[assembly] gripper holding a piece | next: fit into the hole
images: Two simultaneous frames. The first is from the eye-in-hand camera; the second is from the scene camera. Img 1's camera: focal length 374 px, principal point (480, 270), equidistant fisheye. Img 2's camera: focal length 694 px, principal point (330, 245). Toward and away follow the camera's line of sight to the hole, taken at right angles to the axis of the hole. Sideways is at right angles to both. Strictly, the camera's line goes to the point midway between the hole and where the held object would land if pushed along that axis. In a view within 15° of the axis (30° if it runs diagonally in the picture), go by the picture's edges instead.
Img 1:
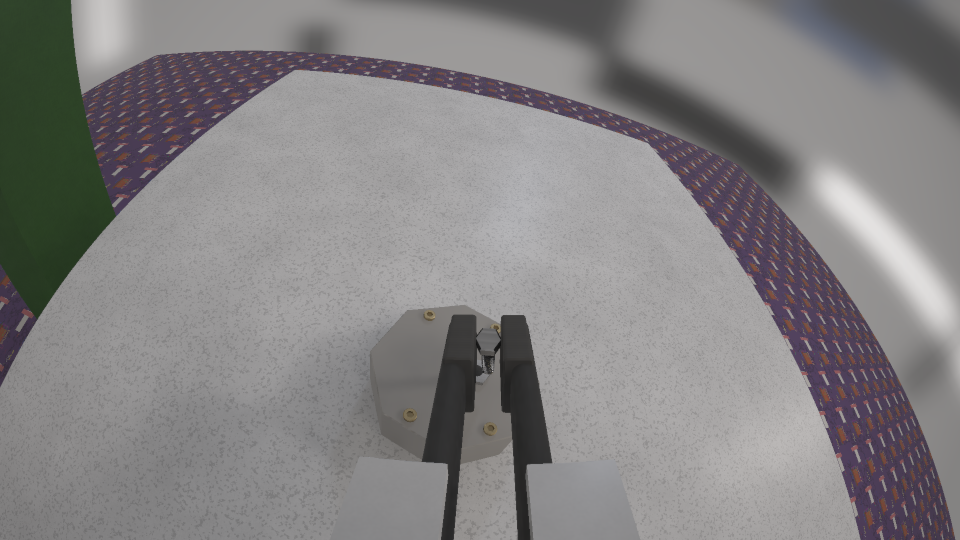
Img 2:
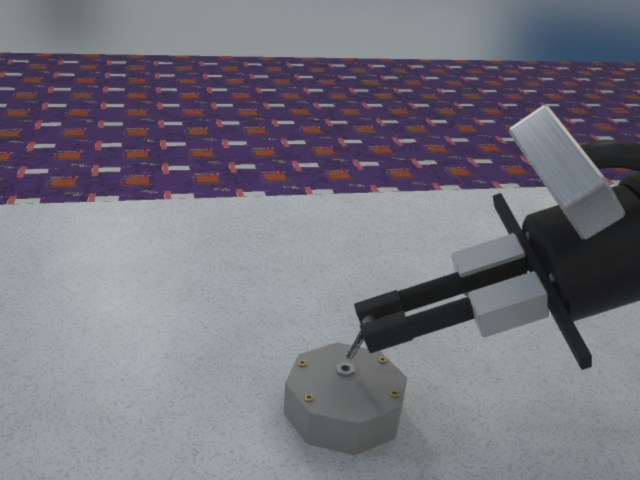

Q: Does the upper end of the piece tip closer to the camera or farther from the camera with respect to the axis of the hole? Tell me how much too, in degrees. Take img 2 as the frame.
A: Closer, 9°
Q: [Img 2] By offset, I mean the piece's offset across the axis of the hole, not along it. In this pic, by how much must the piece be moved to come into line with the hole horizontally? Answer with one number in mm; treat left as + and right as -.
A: +1 mm
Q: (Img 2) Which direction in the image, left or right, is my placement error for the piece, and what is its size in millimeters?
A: Right, 1 mm
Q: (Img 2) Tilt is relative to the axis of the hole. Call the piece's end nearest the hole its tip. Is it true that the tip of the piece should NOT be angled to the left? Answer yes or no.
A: yes
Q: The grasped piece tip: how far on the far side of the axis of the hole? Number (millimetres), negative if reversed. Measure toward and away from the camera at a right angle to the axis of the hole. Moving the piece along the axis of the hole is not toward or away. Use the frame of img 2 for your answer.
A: 4
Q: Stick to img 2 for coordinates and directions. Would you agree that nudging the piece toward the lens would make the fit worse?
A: No
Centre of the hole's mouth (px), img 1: (476, 370)
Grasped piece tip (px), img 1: (488, 369)
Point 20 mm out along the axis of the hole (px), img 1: (488, 343)
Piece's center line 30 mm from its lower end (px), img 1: (488, 343)
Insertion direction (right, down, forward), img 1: [-0.23, 0.71, 0.67]
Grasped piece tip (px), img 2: (349, 356)
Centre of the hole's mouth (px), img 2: (345, 368)
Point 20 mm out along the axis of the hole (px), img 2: (348, 341)
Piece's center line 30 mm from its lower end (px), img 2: (369, 324)
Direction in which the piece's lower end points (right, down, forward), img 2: [-0.37, 0.71, 0.59]
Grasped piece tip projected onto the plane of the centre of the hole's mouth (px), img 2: (348, 364)
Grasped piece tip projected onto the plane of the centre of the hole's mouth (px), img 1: (484, 376)
